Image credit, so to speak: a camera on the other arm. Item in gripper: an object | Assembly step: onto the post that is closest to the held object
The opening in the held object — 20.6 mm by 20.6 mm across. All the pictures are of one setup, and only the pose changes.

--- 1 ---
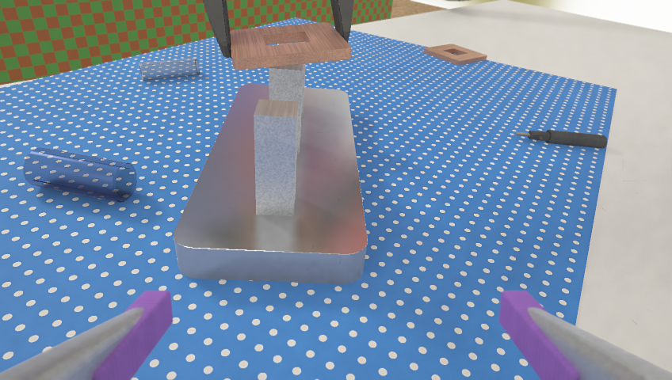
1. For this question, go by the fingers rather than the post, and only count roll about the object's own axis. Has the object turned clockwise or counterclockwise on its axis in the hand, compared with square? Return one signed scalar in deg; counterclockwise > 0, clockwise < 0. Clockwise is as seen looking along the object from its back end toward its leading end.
2

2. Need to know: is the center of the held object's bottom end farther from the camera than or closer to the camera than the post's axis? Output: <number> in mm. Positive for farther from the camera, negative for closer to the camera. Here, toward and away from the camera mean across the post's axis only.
-5.2

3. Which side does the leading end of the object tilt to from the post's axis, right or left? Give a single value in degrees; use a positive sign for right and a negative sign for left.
6

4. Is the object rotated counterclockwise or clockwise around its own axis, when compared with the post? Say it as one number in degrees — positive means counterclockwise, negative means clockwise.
11

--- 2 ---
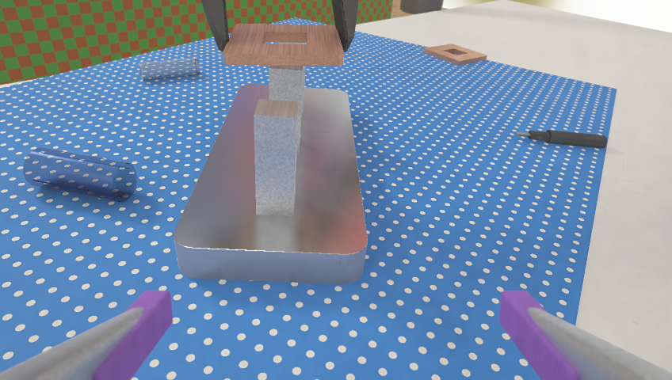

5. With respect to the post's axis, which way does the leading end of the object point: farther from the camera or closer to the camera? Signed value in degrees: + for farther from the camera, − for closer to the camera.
1

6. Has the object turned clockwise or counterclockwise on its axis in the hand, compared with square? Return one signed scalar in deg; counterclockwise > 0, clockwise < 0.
-11

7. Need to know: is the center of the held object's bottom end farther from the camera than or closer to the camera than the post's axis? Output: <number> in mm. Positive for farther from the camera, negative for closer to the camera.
-5.6

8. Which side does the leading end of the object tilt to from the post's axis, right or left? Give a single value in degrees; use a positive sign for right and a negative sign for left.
3

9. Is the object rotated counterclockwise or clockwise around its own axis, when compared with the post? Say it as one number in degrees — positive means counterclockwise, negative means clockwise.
3
